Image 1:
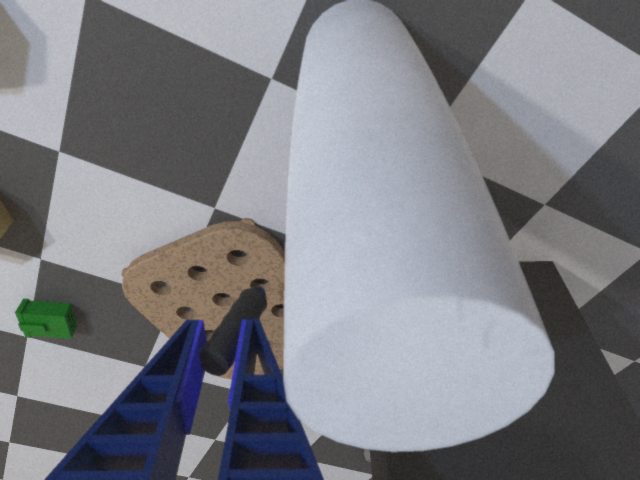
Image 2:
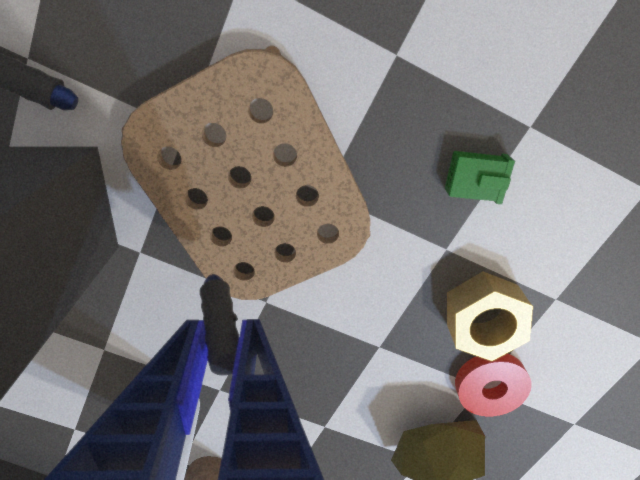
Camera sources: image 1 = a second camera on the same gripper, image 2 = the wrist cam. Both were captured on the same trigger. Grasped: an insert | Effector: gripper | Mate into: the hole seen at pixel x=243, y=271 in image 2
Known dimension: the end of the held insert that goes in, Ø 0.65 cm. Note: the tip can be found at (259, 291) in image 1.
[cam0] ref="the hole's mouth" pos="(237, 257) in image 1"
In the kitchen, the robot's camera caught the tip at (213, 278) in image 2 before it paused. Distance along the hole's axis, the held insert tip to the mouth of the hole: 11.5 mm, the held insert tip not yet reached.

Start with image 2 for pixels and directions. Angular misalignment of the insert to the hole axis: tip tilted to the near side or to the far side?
Near side
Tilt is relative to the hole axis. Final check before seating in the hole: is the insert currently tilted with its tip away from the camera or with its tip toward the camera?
It is tilted with its tip 5.9° toward the camera.
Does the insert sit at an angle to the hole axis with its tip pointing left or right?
Left
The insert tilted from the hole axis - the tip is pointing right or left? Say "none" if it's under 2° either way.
Left
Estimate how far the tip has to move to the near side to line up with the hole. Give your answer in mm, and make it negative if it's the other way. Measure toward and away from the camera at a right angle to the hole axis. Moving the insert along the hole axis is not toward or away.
-1.2
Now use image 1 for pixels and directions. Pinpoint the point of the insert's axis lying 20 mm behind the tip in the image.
(234, 329)
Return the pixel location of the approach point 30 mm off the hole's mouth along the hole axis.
(225, 328)
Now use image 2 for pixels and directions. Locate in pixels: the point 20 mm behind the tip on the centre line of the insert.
(220, 325)
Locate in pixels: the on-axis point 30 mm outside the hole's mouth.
(230, 324)
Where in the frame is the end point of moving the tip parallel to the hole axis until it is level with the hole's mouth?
(219, 261)
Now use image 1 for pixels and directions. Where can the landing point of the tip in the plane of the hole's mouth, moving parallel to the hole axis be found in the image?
(262, 266)
